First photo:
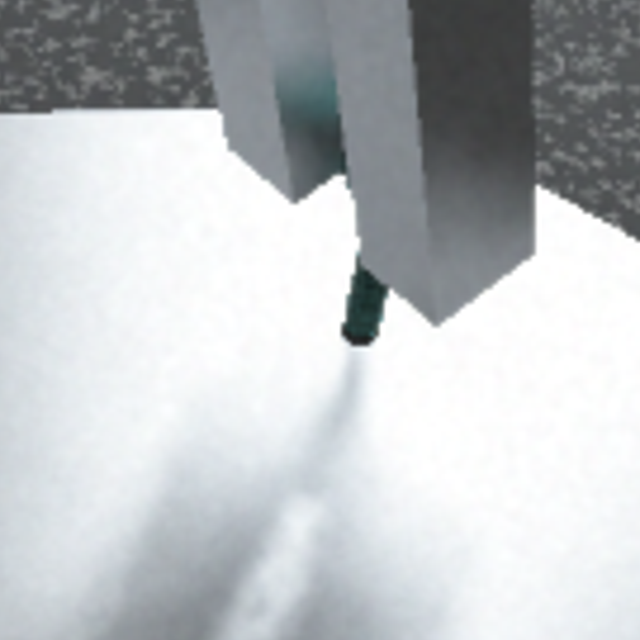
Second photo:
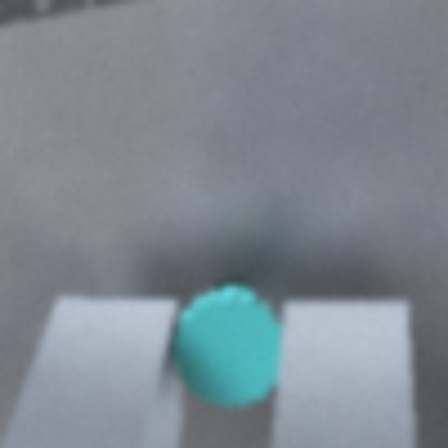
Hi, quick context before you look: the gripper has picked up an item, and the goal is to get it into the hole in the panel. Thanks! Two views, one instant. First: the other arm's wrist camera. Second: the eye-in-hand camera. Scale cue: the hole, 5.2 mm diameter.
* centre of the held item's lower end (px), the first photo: (361, 323)
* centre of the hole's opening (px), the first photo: (359, 331)
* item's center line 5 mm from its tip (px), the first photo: (367, 295)
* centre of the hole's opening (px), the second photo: (233, 299)
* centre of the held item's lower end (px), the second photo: (235, 305)
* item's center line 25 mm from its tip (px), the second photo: (230, 346)
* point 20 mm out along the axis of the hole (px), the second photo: (220, 332)
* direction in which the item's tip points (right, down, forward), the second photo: [-0.05, 0.04, 1.00]
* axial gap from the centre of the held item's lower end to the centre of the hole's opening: 1.9 mm
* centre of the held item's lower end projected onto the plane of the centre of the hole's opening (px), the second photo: (237, 302)
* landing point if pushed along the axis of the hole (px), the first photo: (360, 334)
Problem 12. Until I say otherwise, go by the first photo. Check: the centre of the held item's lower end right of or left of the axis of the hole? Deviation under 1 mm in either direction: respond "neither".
neither
